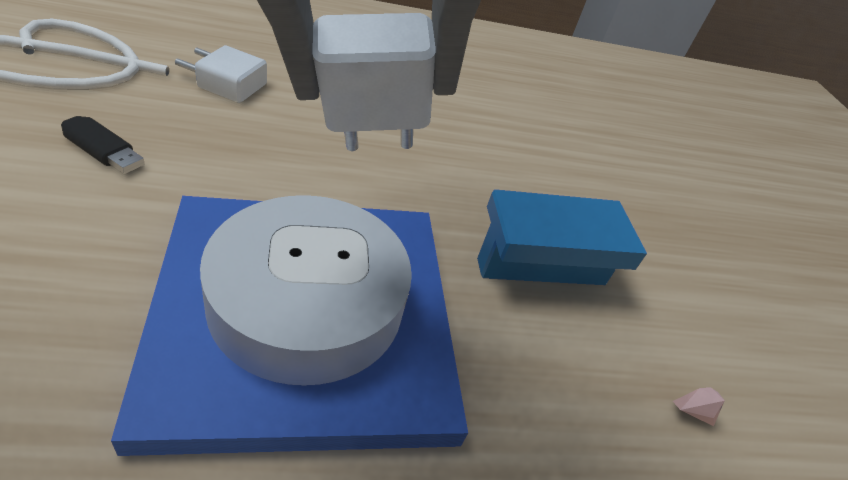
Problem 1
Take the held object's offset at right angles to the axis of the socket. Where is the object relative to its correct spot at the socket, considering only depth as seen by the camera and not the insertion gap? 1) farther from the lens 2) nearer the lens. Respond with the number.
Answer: 1

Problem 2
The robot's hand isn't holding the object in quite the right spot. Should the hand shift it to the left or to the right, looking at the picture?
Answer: It should shift it to the left.

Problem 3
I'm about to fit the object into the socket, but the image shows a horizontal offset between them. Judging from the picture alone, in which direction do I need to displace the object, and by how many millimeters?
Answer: Left, 16.7 mm.

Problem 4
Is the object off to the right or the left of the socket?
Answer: It's off to the right.

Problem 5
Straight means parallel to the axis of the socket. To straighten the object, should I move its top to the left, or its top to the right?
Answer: Top to the right

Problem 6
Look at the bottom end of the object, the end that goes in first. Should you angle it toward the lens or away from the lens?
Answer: toward
